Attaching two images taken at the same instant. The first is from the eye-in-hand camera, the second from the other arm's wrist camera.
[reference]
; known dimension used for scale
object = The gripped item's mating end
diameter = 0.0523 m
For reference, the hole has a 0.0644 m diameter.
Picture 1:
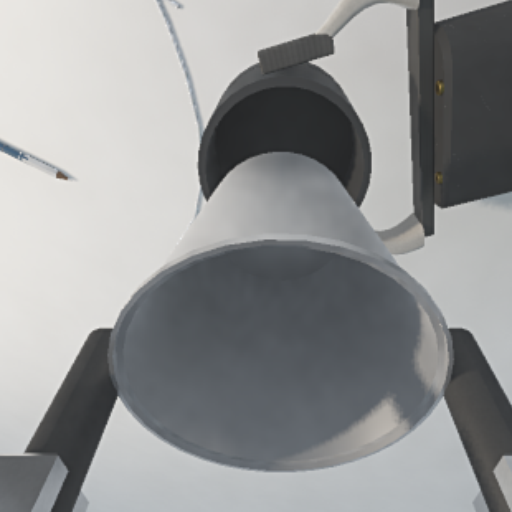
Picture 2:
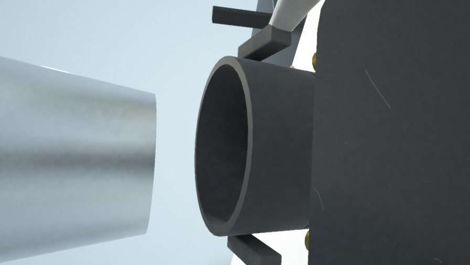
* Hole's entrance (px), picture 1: (284, 175)
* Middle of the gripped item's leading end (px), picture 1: (280, 223)
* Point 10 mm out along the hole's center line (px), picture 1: (284, 185)
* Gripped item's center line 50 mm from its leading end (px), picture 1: (280, 307)
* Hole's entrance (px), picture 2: (214, 144)
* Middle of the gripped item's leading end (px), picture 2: (148, 161)
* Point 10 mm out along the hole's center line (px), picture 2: (190, 142)
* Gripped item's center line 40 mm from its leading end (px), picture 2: (20, 158)
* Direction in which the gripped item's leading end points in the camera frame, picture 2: [0.93, 0.07, 0.37]
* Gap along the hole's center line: 25 mm
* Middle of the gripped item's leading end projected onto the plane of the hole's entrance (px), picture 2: (211, 163)
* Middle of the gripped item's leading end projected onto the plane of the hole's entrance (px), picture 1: (280, 196)
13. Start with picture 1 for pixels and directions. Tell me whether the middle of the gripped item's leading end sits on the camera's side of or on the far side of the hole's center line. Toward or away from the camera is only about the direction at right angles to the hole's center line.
Far side
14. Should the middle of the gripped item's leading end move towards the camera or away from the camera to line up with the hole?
Towards
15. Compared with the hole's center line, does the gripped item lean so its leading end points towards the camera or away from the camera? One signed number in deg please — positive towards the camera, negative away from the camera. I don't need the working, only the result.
0.0
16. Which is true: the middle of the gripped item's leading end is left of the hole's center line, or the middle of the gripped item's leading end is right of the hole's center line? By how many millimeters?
Left, 2 mm
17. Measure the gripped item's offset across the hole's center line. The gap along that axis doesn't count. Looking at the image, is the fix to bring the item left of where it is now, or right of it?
The fix is to bring it right.
